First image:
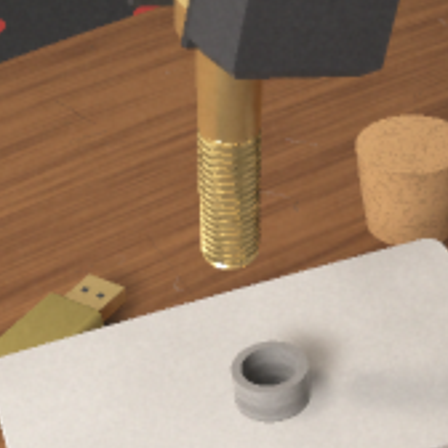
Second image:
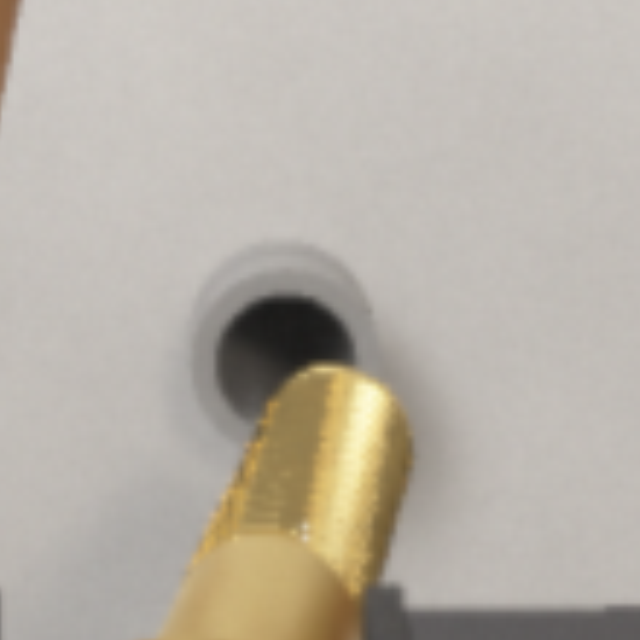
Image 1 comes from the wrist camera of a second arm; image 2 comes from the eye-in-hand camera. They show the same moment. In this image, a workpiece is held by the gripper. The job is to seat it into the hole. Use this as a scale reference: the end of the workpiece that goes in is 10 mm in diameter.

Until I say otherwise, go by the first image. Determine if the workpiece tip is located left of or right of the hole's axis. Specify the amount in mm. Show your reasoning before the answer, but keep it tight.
Tip at [230, 249], hole at [269, 366]
Gap along the axis ≈ 27.1 mm
Pushed straight in, it lands at [245, 368]
Its miss has a component of 24.5 px left
Scale that way ≈ 5.52 px/mm
Offset = 24.5 / 5.52 = 4.4 mm
So: left, 4.4 mm
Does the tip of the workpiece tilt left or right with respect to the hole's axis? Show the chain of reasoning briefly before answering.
Tip at [230, 249]
30 mm back along its center line: [229, 112]
If it were straight, that would be at [212, 94]
The difference has a component of 15.2 px right
At about 6.6 px/mm, that's 15.2 / 6.6 = 2.3 mm
Its back end leans asin(2.3 / 30) = 4° that way, so its tip points left
So: left
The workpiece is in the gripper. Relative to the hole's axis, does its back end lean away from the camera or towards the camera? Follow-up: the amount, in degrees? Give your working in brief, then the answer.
Tip at [230, 249]
30 mm back along its center line: [229, 112]
If it were straight, that would be at [212, 94]
The difference has a component of 17.0 px towards the camera
At about 3.21 px/mm, that's 17.0 / 3.21 = 5.3 mm
Its back end leans asin(5.3 / 30) = 10° that way, so its tip points away from the camera
So: towards, 10°
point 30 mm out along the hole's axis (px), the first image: [255, 232]
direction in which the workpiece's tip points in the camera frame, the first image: [-0.09, 0.61, 0.79]
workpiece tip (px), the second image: [337, 441]
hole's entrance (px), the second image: [285, 363]
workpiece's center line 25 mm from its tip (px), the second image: [275, 606]
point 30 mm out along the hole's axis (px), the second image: [306, 522]
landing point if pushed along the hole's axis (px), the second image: [313, 310]
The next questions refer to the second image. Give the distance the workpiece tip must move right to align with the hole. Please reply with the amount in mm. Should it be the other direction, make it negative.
-2.6
